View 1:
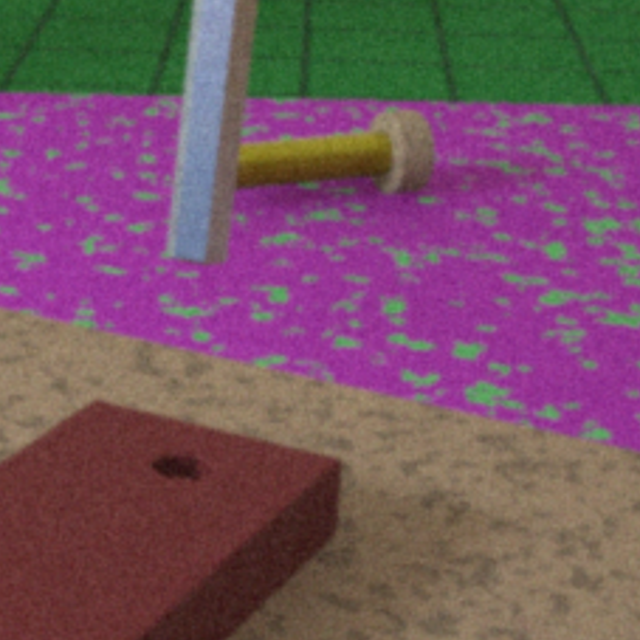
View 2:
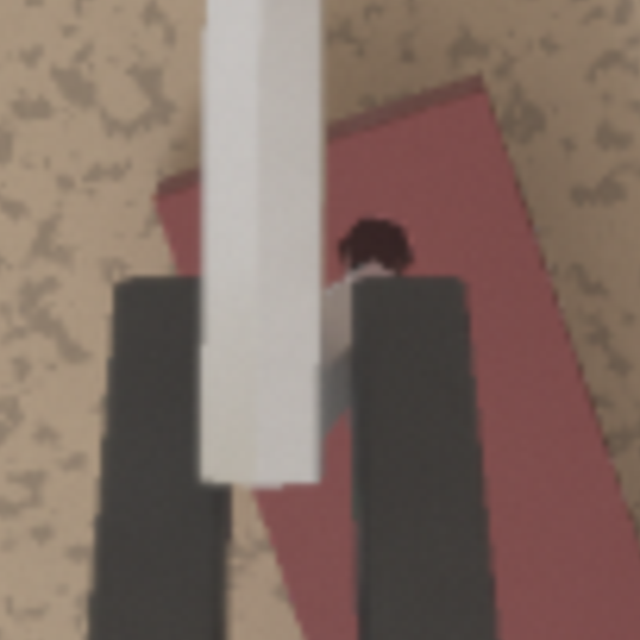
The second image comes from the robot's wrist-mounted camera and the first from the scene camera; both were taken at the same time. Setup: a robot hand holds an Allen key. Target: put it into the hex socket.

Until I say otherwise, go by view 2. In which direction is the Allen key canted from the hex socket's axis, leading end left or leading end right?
Right
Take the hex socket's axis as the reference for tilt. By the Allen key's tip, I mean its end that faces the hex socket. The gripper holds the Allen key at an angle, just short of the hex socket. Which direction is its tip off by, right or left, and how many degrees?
Right, 4 degrees
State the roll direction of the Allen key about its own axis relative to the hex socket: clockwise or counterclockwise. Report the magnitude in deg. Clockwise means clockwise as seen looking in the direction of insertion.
Clockwise, 18°
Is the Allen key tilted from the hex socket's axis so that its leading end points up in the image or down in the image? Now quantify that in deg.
Down, 10°
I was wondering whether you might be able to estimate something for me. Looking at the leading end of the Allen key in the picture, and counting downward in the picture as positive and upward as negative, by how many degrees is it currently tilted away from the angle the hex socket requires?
+10°
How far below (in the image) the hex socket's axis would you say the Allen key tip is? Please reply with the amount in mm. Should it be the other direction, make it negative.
-1.0
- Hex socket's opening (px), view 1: (183, 465)
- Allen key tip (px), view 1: (195, 259)
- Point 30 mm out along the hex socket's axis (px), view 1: (193, 193)
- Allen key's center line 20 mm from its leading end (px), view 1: (218, 60)
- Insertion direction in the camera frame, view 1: [-0.01, 0.91, 0.42]
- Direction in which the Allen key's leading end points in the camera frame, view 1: [-0.10, 0.96, 0.27]
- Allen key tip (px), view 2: (372, 302)
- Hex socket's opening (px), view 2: (375, 252)
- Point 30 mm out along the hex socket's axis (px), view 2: (376, 338)
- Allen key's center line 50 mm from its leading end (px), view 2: (317, 356)
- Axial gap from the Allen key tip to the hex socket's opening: 22.7 mm
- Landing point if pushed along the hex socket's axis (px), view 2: (372, 240)
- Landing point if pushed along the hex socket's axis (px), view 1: (188, 461)
